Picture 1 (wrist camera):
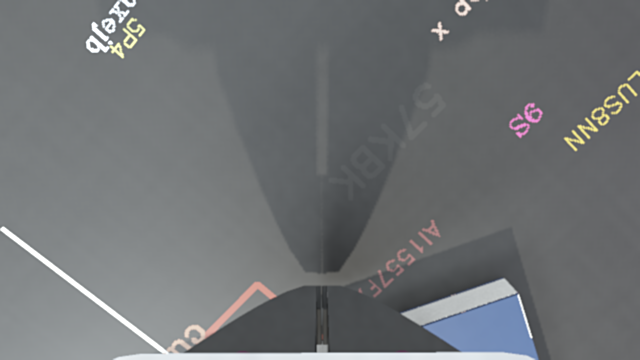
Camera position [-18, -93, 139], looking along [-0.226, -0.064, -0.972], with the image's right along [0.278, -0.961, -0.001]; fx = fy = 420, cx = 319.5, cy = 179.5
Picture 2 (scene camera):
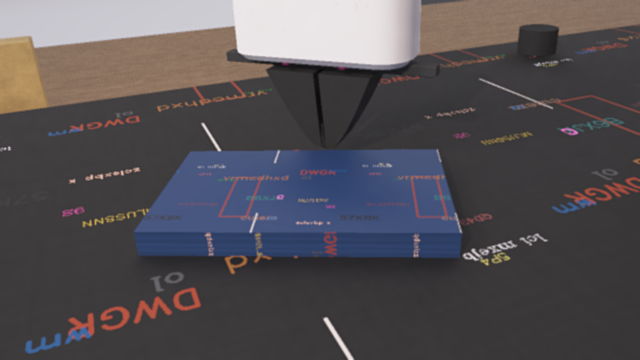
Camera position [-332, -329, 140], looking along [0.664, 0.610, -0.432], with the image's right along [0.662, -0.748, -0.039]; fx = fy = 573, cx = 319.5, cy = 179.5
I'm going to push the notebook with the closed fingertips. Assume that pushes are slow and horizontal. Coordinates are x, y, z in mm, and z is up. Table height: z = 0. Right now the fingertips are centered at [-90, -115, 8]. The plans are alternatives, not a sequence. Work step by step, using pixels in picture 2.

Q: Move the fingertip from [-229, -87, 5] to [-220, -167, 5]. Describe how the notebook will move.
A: Center of mass: [304, 196]
Path: [95, 225] to [217, 278]
Looking along the push, its line passes 75 mm right of the center of mass.
Pushing on the right turns it counterclockwise.
Answer: It slides, and turns counterclockwise by about 30° (seen from above).

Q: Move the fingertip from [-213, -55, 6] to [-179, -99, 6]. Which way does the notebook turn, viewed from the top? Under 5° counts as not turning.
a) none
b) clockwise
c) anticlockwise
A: Center of mass: [304, 196]
Path: [93, 193] to [194, 193]
Looking along the push, its line passes 3 mm left of the center of mass.
That leaves almost no lever to turn it.
Answer: a

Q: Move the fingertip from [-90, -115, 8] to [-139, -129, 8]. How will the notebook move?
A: Center of mass: [304, 196]
Path: [328, 144] to [289, 178]
Looking along the push, its line passes 15 mm right of the center of mass.
Pushing on the right turns it counterclockwise.
Answer: It slides, and turns counterclockwise by about 5° (seen from above).

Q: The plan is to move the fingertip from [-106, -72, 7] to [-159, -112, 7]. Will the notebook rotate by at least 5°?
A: Center of mass: [304, 196]
Path: [261, 139] to [240, 186]
Looking along the push, its line passes 35 mm right of the center of mass.
Pushing on the right turns it counterclockwise.
Answer: Yes.

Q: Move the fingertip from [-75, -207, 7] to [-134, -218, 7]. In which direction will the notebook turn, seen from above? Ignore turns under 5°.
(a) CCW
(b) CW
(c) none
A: Center of mass: [304, 196]
Path: [480, 176] to [439, 227]
Looking along the push, its line passes 72 mm left of the center of mass.
Pushing on the left turns it clockwise.
Answer: b

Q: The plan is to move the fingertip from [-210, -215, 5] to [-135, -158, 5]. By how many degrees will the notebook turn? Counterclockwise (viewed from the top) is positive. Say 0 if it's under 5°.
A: Center of mass: [304, 196]
Path: [323, 315] to [335, 196]
Looking along the push, its line passes 16 mm right of the center of mass.
Pushing on the right turns it counterclockwise.
Answer: 15
